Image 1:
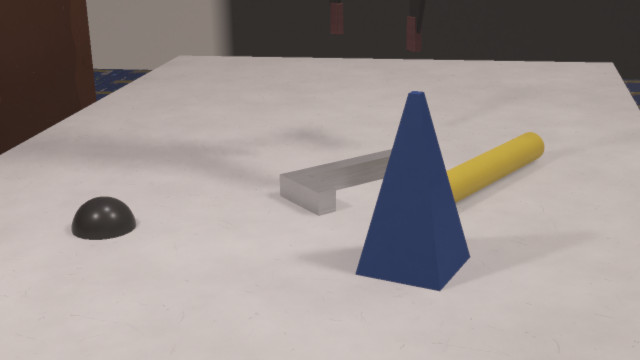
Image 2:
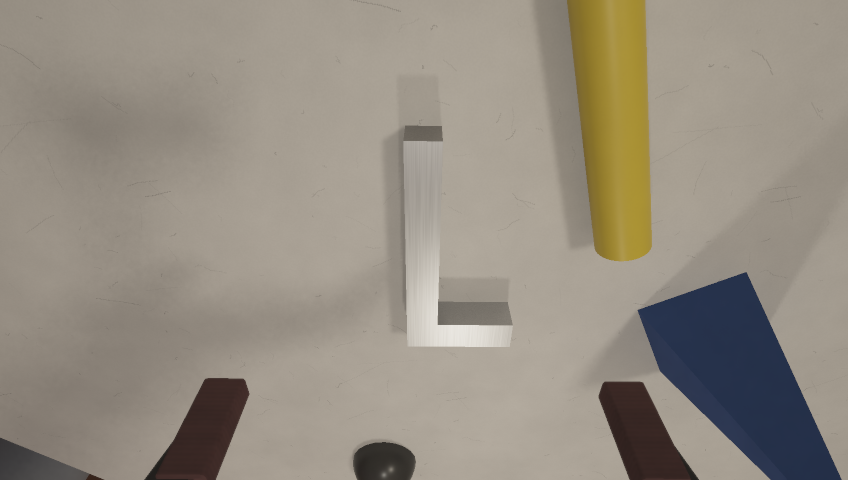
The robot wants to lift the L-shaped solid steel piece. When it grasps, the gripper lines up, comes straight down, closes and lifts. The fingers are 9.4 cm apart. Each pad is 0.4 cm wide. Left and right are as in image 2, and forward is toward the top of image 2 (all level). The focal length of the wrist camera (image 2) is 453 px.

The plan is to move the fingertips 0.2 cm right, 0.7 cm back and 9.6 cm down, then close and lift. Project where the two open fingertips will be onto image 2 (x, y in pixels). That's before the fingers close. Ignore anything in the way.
[325, 223] and [533, 225]

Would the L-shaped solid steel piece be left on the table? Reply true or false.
true
